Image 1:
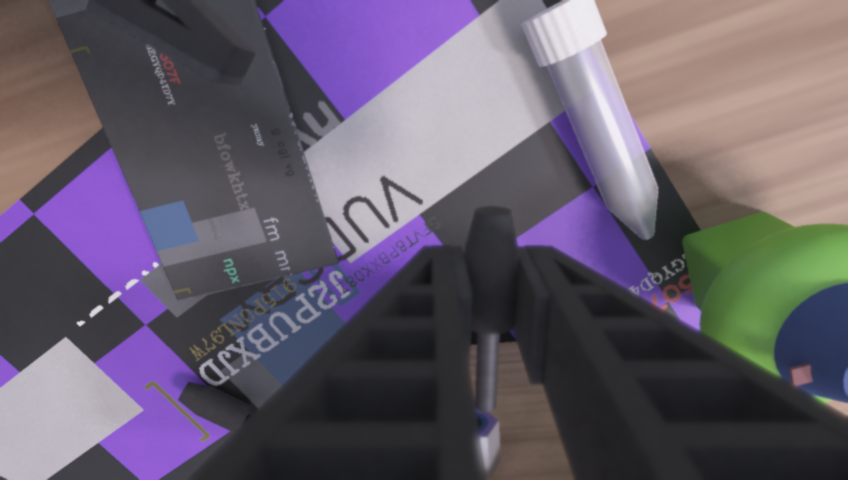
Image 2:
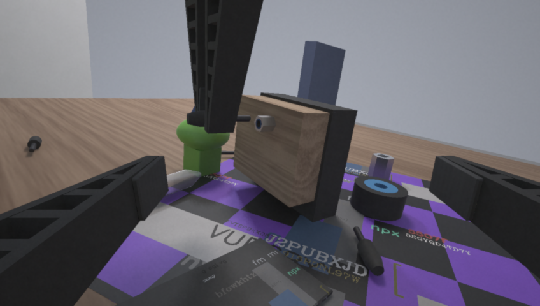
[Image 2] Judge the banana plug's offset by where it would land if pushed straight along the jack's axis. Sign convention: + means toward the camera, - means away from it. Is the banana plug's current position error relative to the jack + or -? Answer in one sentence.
The error is -.

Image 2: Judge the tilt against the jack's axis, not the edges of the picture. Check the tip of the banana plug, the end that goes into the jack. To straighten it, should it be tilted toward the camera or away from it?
Away from it

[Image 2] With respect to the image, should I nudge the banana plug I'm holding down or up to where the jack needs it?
down

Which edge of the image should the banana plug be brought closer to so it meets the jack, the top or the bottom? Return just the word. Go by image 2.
bottom
